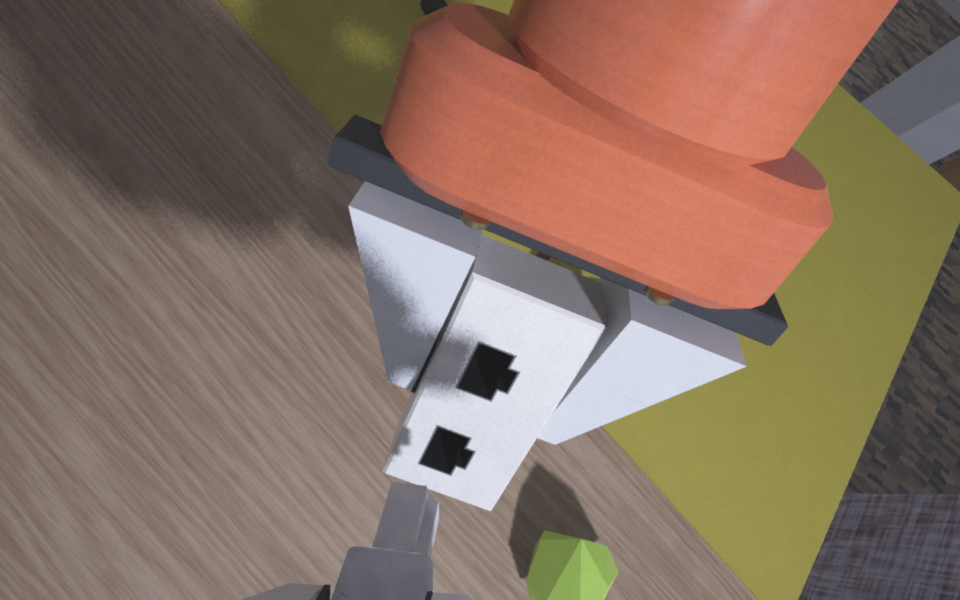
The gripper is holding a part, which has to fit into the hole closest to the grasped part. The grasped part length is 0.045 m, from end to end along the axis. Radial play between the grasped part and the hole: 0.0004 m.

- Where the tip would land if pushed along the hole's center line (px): (429, 433)
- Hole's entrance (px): (444, 451)
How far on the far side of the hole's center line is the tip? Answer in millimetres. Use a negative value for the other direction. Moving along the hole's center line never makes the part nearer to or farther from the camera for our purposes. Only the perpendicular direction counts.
-4.2
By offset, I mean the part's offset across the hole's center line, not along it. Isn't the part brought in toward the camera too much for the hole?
Yes
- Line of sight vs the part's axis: 51°
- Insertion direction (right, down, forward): [0.12, -0.53, 0.84]
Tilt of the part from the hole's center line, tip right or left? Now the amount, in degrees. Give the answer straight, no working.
0°
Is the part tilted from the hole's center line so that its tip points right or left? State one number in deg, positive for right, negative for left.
0
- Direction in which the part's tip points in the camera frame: [0.12, -0.53, 0.84]
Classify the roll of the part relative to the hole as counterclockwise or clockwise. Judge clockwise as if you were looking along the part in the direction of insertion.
Counterclockwise
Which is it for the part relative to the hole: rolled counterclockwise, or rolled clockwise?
Counterclockwise
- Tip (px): (410, 504)
